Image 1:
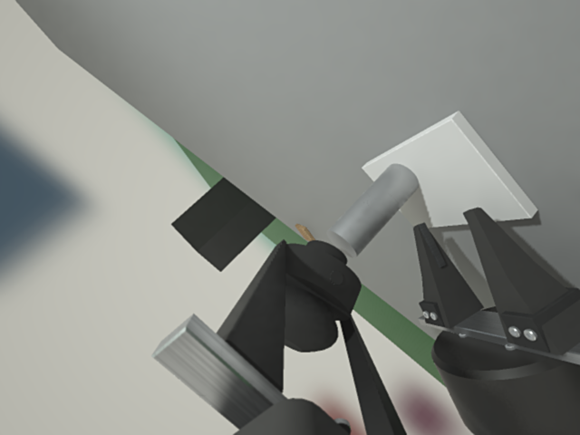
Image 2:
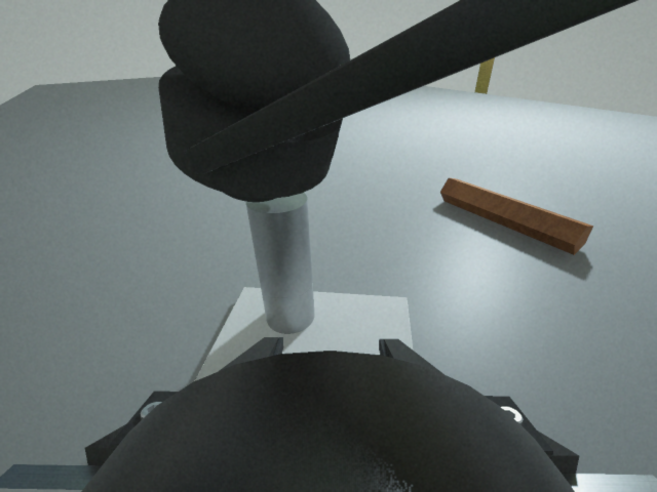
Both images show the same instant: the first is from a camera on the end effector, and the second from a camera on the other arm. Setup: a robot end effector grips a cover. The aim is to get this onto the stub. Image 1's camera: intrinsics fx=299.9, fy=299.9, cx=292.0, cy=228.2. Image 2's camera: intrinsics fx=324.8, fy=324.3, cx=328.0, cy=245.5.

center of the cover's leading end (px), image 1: [326, 253]
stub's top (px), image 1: [341, 244]
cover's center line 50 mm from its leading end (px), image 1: [293, 321]
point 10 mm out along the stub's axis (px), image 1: [331, 255]
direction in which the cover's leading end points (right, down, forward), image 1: [0.45, -0.77, 0.45]
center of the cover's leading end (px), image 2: [251, 178]
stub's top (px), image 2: [276, 199]
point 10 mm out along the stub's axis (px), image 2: [274, 176]
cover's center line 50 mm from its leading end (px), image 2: [261, 37]
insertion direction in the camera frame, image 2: [0.02, 0.84, 0.54]
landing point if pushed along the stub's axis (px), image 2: [254, 198]
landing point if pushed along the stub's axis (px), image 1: [335, 244]

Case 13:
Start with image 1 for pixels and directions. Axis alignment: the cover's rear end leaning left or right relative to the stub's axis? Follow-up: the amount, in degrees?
right, 15.1°

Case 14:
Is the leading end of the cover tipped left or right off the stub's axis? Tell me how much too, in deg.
left, 15.1°

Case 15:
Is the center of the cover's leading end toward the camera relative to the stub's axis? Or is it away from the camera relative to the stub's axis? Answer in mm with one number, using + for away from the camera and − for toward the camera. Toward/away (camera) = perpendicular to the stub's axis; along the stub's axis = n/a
9.2

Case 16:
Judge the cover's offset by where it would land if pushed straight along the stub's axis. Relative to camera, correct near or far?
Near

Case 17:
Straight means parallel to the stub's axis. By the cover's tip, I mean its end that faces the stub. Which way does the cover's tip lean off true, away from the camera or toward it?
Away

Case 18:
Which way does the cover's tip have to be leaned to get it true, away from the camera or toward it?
Toward

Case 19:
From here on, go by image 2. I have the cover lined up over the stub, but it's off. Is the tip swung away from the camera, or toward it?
Away from the camera.

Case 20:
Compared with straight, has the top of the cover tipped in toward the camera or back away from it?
It has tipped 16.1 degrees in toward the camera.

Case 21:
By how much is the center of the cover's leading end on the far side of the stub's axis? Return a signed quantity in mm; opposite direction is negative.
3.5

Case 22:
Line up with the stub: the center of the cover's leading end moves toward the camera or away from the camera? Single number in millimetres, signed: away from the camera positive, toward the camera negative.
-3.5
